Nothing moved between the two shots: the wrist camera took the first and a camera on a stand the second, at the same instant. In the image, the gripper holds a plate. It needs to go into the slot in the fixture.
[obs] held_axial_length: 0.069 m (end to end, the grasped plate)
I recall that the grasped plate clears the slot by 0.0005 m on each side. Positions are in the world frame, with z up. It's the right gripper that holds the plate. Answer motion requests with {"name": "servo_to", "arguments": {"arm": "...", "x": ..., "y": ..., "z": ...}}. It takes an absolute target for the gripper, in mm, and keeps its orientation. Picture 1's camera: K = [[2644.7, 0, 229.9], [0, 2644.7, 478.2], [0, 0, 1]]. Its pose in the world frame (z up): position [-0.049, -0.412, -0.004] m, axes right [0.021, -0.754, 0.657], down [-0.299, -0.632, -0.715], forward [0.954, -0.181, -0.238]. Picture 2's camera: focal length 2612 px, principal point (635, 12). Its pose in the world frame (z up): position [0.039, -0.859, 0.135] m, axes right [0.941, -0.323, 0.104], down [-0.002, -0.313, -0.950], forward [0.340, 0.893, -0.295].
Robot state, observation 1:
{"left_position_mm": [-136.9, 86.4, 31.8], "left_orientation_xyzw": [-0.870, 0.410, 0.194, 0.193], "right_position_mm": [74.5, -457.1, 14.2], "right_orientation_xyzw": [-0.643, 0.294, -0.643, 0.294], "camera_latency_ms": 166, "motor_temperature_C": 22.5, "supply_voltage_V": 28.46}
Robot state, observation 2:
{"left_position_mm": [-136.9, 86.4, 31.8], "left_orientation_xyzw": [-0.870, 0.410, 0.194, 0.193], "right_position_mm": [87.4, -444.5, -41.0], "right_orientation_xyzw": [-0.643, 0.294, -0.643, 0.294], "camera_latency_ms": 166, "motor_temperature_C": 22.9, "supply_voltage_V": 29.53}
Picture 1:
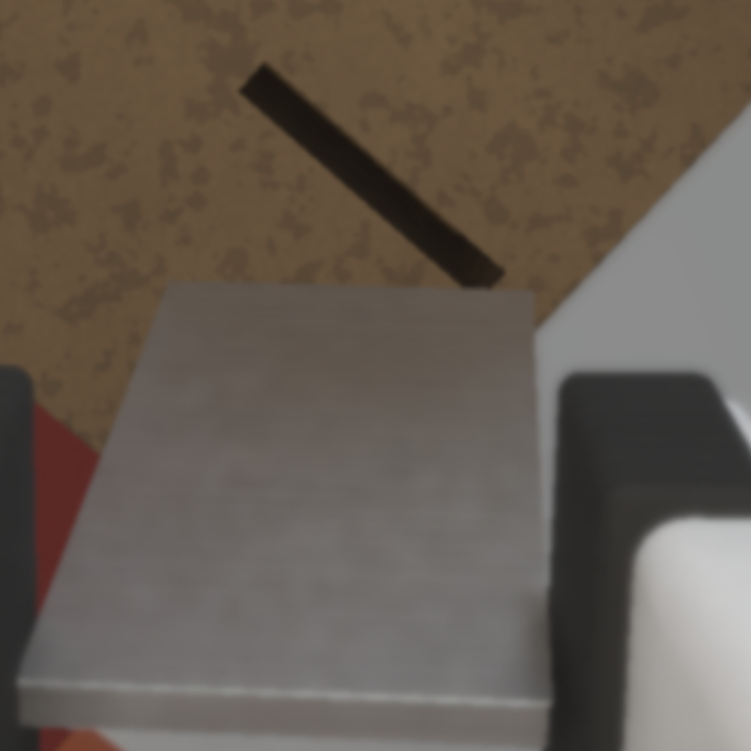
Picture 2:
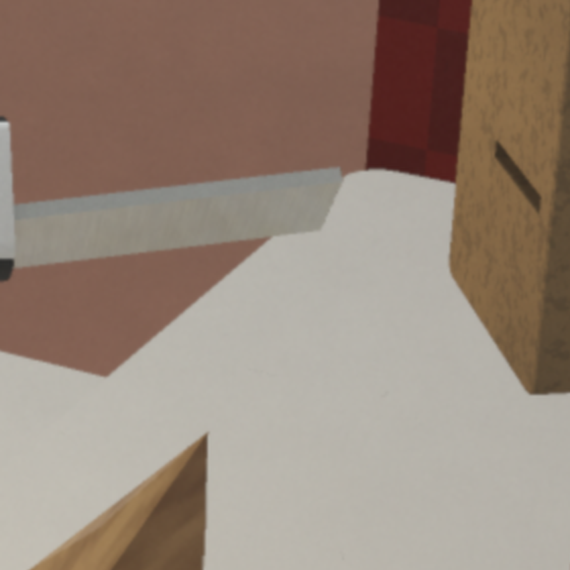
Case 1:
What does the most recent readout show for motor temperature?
22.9 C
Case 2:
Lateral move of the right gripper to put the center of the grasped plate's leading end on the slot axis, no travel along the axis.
{"name": "servo_to", "arguments": {"arm": "right", "x": 87.4, "y": -444.9, "z": -37.3}}
